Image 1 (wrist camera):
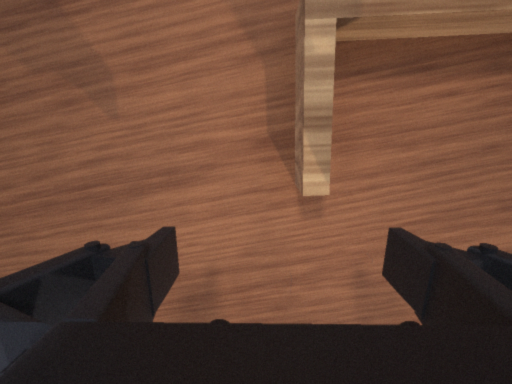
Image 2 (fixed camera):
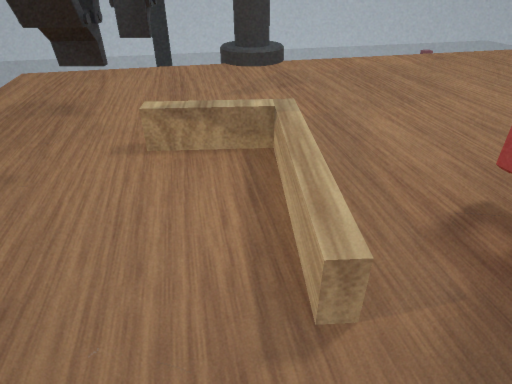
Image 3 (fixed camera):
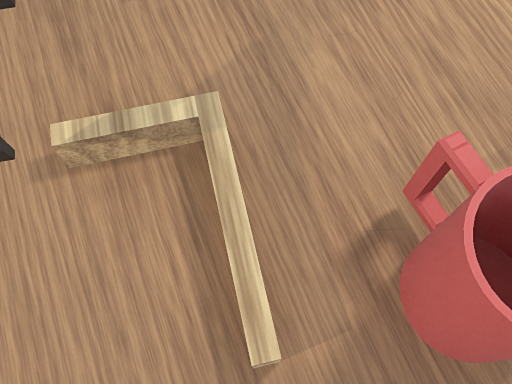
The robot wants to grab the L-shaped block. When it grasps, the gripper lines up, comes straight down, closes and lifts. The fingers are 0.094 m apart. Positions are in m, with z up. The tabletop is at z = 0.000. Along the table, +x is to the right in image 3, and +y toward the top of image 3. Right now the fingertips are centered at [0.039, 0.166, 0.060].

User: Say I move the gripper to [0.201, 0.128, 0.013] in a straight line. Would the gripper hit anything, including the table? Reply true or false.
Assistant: true
